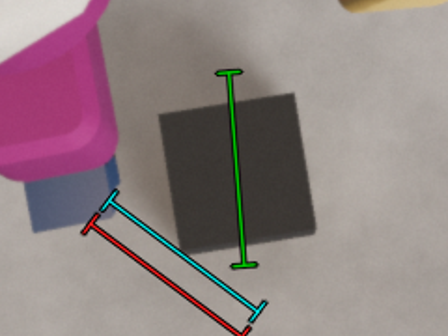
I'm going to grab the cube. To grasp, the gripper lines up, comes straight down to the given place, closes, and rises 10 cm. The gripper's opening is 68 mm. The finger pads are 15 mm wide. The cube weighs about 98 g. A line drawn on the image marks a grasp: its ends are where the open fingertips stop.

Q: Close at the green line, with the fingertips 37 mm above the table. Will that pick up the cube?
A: Yes.
